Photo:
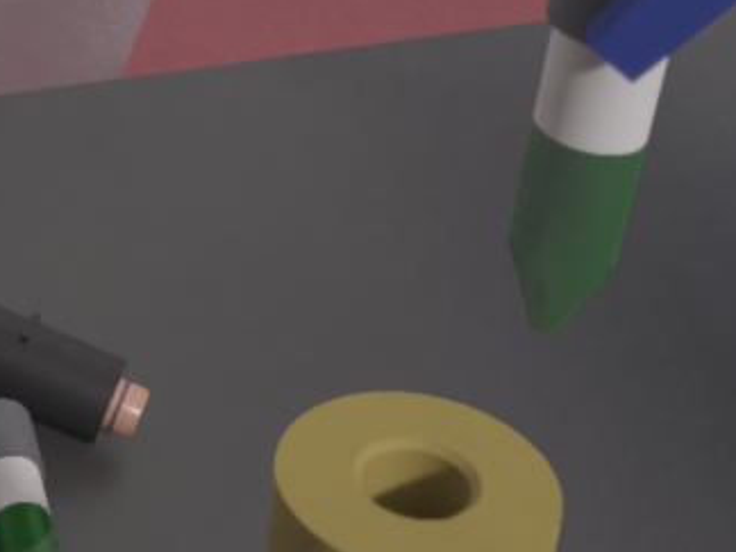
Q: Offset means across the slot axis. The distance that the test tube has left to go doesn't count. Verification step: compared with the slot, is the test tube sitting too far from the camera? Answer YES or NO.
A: YES
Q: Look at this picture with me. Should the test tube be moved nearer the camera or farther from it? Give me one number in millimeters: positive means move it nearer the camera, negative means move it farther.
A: +9.3 mm
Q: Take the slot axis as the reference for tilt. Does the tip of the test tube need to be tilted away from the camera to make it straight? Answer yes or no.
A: no
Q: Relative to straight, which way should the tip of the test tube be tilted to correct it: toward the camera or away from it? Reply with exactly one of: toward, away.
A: toward
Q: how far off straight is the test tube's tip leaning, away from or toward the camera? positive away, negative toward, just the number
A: +3°
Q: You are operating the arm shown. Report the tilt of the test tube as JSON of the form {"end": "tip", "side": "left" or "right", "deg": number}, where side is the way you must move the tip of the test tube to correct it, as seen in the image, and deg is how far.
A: {"end": "tip", "side": "right", "deg": 3}
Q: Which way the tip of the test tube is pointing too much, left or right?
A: It points too much to the left.
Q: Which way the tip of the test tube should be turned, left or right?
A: It should be turned to the right.
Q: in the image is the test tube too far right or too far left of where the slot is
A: too far right
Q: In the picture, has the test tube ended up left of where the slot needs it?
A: No
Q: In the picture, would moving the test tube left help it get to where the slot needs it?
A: Yes
